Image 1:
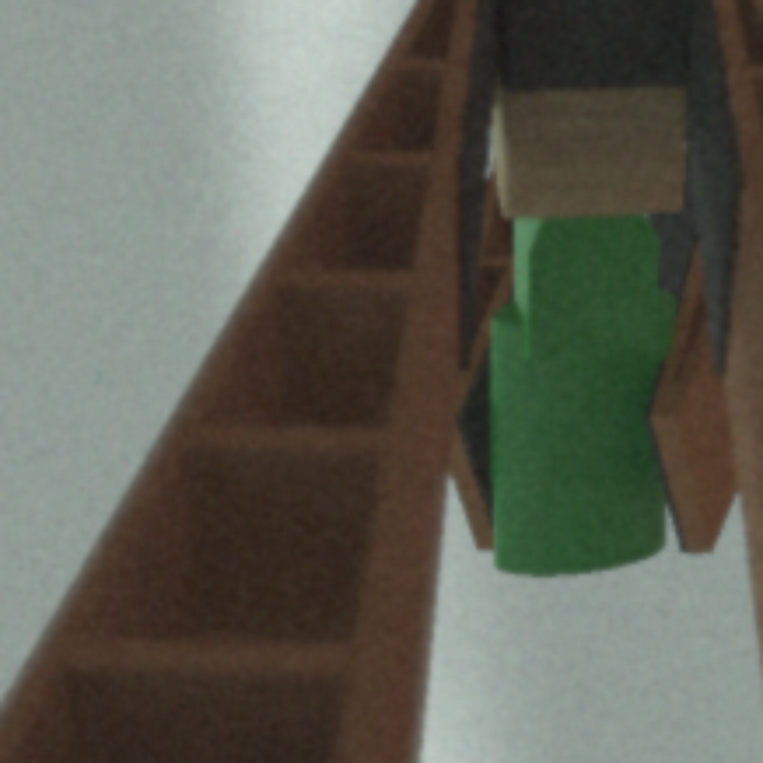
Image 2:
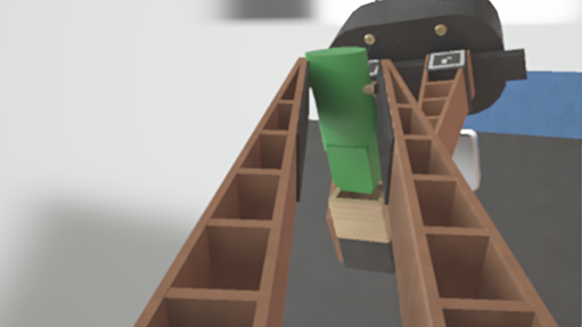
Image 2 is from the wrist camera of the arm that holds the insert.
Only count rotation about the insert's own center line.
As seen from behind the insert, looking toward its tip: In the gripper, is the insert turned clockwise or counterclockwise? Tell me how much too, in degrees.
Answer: Clockwise, 28°

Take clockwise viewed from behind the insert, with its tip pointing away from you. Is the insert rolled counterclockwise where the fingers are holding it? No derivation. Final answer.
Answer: No

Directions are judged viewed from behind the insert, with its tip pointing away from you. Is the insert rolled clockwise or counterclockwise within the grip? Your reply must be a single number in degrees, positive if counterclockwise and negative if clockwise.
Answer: -28

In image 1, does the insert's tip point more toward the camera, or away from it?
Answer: Toward
